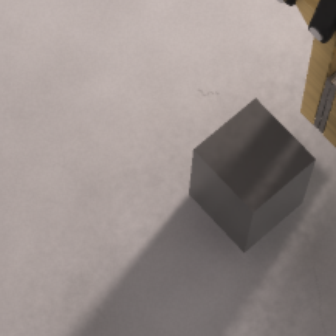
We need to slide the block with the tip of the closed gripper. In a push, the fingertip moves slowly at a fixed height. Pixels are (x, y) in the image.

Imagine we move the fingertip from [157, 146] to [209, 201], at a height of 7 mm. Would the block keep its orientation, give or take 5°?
No.
